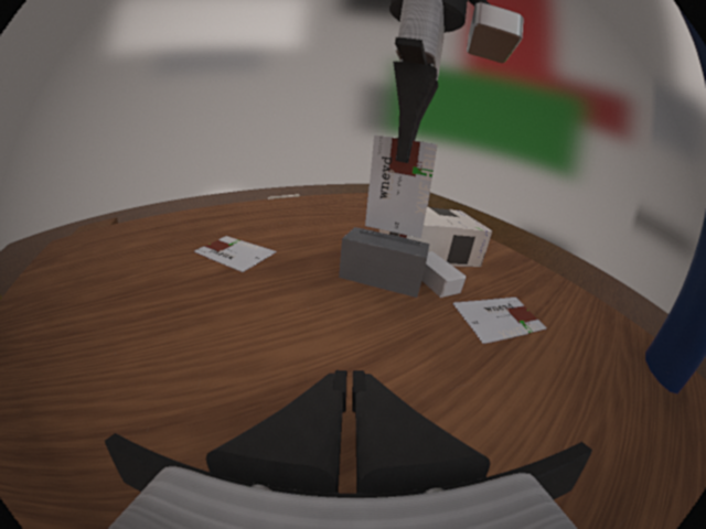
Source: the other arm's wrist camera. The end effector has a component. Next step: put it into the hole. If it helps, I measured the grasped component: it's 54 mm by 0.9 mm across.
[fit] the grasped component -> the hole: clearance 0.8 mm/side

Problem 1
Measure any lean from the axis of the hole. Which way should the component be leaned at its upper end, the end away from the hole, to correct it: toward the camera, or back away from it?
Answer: Back away from it

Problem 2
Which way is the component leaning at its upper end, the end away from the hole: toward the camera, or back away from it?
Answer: Toward the camera

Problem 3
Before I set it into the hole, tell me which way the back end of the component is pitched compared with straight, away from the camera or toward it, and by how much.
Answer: Toward the camera by 4°
